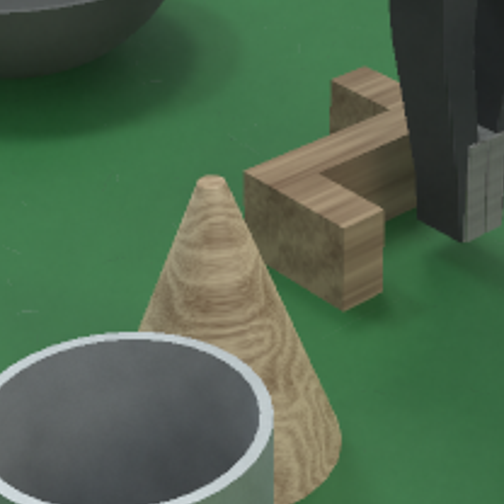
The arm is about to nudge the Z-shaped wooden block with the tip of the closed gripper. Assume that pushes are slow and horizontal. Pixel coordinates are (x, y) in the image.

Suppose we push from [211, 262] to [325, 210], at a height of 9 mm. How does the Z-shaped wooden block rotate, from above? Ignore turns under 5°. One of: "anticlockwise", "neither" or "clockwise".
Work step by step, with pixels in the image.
In the image, it goes mostly right.
The center of mass is at [354, 179]. Projected to the push's height, it's at [354, 197].
The push's line passes through the center of mass.
Pushing right, through the center of mass, slides it with almost no turn.
Answer: neither
